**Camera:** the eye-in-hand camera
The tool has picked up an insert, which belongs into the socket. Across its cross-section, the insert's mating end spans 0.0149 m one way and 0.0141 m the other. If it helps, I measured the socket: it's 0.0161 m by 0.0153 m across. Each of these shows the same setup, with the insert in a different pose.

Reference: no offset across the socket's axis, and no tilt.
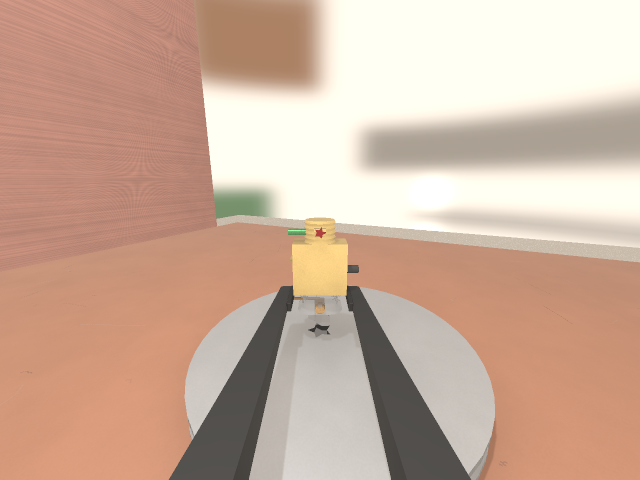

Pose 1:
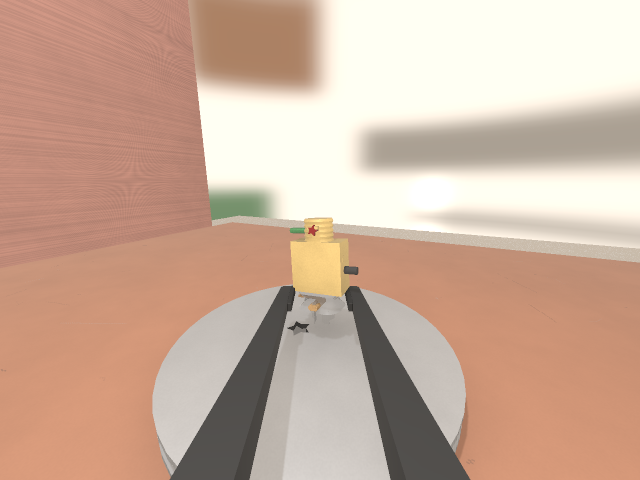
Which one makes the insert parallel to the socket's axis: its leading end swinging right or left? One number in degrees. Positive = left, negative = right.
2

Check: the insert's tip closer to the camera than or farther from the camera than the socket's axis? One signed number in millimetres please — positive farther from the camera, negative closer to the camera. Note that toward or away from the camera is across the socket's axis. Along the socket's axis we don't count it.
-1.7

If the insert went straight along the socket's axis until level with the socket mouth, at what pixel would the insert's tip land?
[322, 328]

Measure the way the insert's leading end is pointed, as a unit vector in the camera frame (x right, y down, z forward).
[0.05, 0.99, 0.16]

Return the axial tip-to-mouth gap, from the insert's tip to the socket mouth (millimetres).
6.7 mm

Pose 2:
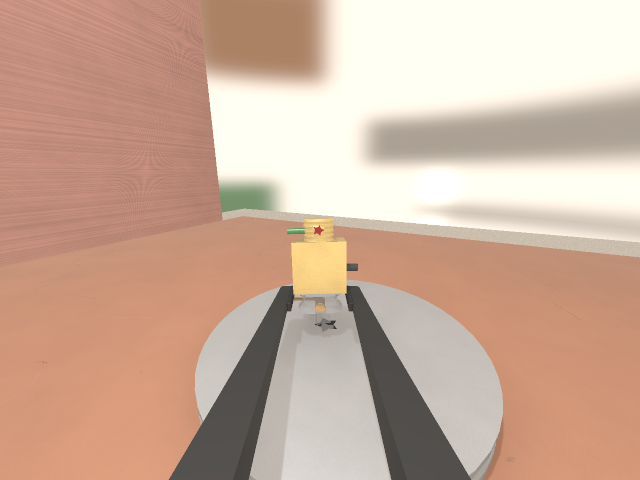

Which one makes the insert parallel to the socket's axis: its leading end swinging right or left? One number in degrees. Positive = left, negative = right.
1

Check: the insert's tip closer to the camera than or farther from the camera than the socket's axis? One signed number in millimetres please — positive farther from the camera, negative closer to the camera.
-3.2

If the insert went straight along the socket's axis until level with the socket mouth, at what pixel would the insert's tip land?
[320, 327]

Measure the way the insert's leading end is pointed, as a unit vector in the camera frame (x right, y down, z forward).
[0.02, 0.99, 0.16]

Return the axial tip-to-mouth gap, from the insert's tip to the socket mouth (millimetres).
5.6 mm

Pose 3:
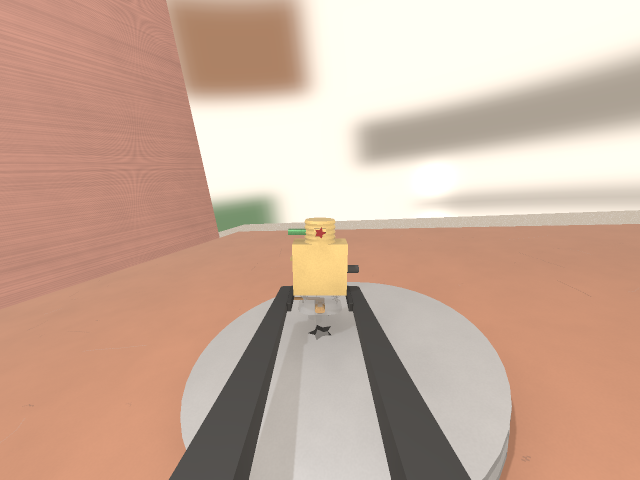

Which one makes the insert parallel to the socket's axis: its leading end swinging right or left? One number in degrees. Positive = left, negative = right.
-7

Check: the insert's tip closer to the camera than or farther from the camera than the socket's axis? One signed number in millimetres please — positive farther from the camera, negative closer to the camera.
6.2

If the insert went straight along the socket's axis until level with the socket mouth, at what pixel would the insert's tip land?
[320, 325]

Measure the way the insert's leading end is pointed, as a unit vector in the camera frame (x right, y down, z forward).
[0.00, 0.97, 0.24]

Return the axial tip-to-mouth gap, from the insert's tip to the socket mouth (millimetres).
5.3 mm

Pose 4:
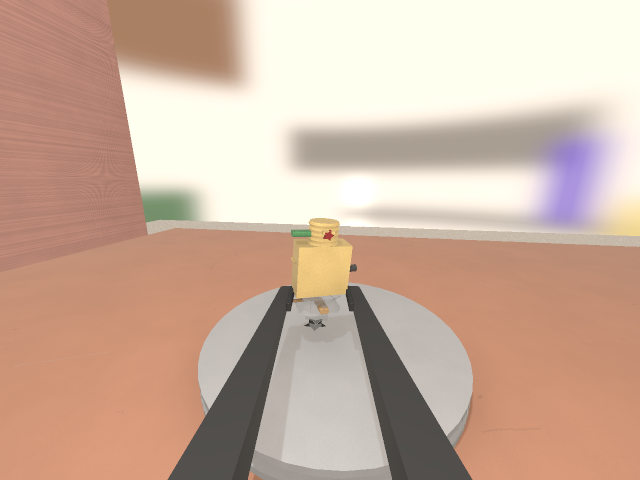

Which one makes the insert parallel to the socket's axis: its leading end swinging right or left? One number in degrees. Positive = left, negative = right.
-4

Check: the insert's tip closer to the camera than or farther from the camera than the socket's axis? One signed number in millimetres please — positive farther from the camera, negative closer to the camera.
-9.9

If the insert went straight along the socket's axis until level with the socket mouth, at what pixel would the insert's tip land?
[316, 332]

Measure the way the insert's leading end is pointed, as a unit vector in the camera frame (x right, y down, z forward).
[-0.08, 0.95, 0.30]

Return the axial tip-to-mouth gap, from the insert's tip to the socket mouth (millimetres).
11.0 mm

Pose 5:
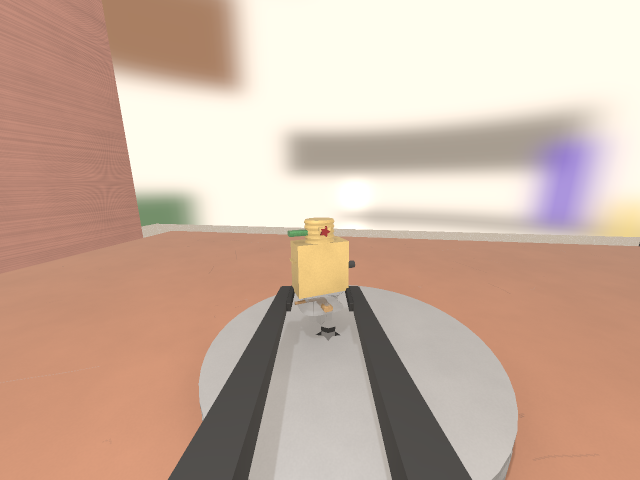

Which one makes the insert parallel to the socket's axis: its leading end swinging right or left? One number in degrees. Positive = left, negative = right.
0

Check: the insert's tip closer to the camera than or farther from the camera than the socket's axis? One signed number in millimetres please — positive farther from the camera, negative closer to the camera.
4.1

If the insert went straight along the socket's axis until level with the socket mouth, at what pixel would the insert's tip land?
[320, 328]

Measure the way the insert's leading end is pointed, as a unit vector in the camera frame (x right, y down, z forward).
[0.01, 0.98, 0.22]

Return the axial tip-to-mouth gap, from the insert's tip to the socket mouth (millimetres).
7.0 mm

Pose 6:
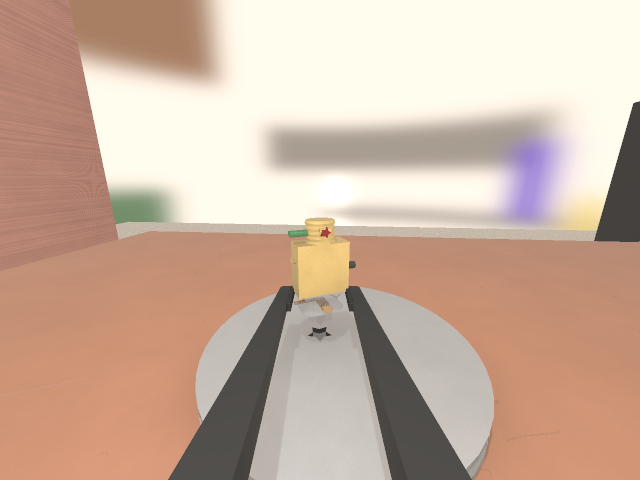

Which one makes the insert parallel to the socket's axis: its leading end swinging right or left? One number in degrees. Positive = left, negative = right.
0

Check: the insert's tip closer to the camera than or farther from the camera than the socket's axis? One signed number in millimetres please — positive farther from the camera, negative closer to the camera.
0.0

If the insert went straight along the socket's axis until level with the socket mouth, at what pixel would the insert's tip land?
[320, 333]

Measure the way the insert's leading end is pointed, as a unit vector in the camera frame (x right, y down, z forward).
[0.00, 0.97, 0.24]

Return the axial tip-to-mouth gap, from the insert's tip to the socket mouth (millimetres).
10.7 mm

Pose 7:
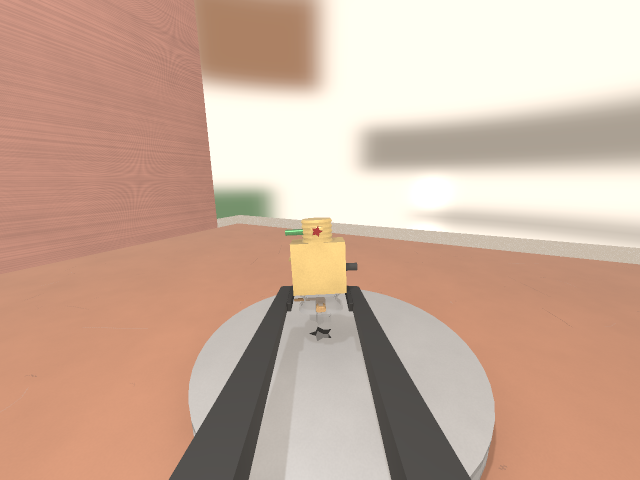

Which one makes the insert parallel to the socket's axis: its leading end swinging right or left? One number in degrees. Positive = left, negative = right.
3

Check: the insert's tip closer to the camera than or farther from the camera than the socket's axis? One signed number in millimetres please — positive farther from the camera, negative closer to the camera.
-1.6

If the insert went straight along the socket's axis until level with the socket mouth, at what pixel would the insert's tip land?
[321, 335]

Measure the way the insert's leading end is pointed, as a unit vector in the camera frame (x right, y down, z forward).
[0.05, 0.98, 0.19]

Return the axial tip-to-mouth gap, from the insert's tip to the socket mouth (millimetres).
11.6 mm
